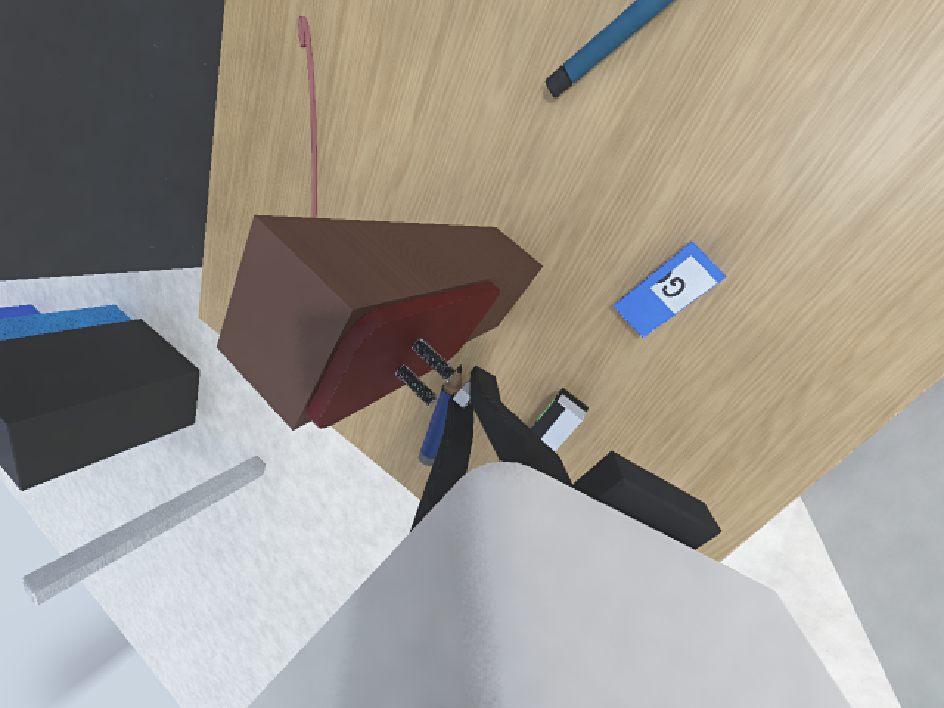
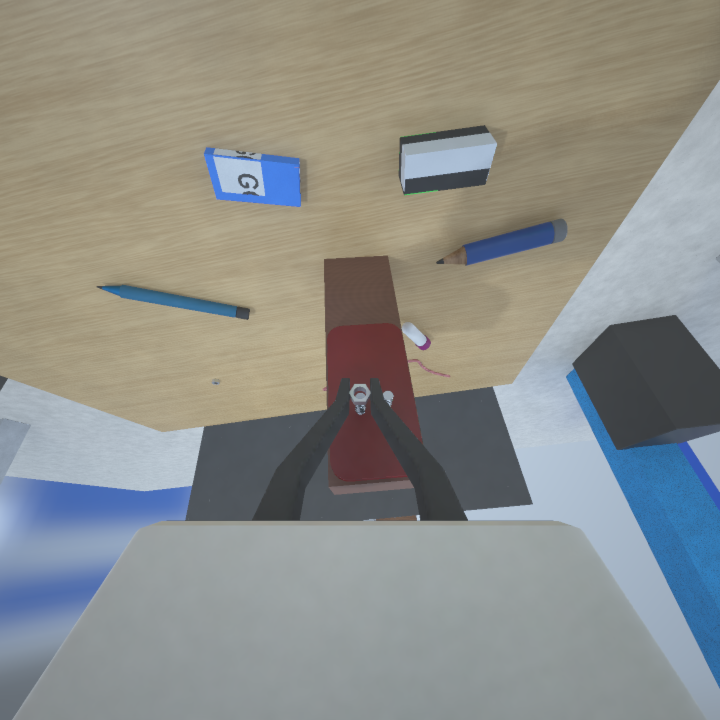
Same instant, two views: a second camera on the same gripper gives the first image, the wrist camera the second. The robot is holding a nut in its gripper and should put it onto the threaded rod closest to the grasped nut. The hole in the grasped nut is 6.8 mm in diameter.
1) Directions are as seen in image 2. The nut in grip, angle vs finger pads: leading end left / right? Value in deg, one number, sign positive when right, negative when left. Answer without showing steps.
0
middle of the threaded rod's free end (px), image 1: [452, 377]
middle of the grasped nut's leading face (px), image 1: [462, 389]
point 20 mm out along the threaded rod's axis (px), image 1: [490, 413]
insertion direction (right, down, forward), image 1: [-0.72, -0.67, 0.18]
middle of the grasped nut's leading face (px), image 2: [359, 396]
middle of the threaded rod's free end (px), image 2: [360, 397]
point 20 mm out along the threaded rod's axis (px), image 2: [360, 381]
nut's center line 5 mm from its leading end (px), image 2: [360, 392]
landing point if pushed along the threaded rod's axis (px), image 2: [359, 401]
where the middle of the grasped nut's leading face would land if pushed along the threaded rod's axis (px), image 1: [450, 378]
